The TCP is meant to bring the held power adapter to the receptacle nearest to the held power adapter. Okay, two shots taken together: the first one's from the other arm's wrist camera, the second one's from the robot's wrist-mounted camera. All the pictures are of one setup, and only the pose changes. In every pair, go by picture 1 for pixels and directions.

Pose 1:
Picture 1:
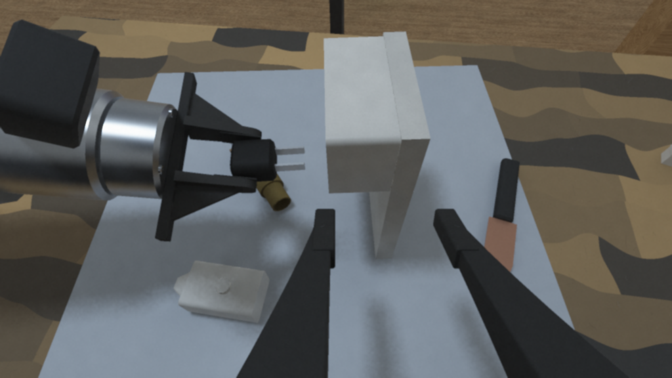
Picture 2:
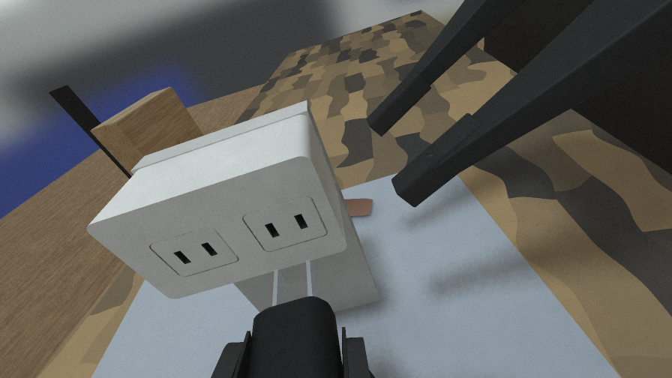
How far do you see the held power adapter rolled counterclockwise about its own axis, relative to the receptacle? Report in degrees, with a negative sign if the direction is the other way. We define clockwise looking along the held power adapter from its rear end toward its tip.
-2
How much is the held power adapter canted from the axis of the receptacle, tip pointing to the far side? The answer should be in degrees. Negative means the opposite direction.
1
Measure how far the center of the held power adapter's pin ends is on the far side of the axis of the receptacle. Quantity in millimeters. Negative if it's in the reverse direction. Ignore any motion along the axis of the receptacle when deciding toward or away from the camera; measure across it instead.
7.5
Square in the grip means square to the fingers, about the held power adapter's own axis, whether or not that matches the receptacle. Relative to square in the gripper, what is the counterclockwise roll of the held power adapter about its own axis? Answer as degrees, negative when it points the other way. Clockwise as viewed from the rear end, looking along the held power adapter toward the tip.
14
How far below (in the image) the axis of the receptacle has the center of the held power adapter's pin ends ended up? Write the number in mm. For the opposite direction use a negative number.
6.0
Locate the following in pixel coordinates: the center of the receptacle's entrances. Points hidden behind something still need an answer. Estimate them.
[327, 147]
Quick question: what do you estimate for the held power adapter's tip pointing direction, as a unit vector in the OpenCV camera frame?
[1.00, -0.06, 0.02]

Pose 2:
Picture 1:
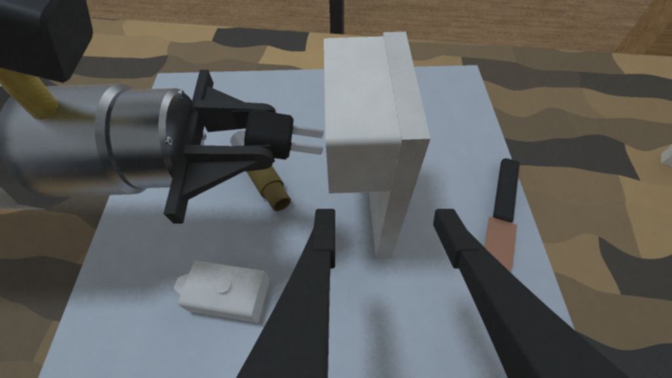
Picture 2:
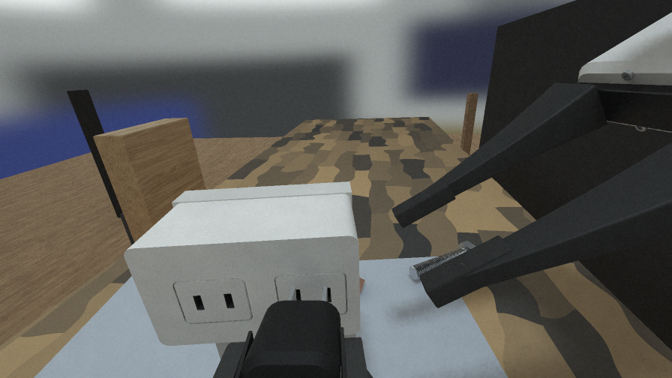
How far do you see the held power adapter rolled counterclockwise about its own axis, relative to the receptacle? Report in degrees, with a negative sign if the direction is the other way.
-2
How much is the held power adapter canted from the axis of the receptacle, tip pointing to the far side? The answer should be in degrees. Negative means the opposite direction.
8
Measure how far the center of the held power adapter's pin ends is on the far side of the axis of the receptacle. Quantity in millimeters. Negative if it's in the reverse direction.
-3.0
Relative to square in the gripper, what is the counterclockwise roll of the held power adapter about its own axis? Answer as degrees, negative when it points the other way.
0
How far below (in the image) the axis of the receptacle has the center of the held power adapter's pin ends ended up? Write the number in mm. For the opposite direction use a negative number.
-3.0
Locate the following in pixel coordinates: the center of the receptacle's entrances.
[327, 147]
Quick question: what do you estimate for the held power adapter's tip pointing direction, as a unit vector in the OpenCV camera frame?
[0.98, 0.12, 0.17]
